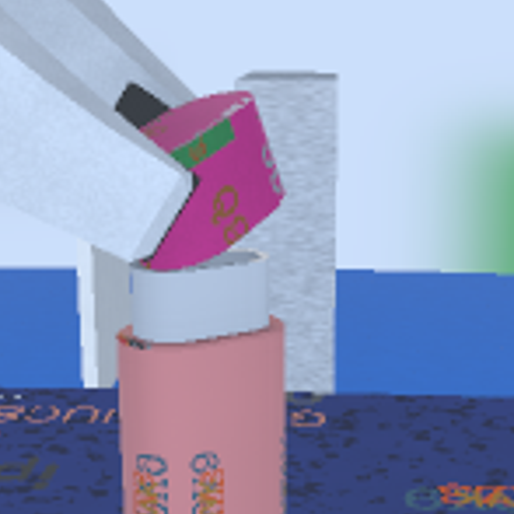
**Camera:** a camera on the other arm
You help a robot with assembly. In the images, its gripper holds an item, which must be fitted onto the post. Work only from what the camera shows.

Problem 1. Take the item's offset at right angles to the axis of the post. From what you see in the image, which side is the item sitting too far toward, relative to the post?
The right

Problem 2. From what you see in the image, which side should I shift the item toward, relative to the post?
The left

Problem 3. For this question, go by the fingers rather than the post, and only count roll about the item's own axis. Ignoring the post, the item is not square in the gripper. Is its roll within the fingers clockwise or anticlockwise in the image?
Clockwise

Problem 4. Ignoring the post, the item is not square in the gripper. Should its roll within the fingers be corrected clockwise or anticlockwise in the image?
Anticlockwise

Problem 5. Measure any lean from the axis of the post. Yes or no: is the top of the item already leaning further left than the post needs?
yes

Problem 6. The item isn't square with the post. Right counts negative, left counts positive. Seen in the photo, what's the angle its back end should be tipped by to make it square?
-17.7°

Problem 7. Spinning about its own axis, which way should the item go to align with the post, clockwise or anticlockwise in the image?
It should go clockwise.

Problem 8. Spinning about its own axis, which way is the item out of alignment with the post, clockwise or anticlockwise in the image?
It's out anticlockwise.

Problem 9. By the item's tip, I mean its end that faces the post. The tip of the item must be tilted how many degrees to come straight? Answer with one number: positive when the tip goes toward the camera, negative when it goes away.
+11.1°

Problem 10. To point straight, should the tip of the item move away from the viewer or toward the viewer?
toward

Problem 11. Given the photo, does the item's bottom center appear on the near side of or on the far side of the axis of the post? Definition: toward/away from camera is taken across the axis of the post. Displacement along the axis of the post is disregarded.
near side
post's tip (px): (200,259)
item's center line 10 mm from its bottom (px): (194,172)
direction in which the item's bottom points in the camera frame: [0.31, 0.80, 0.52]
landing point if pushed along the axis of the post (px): (214,272)
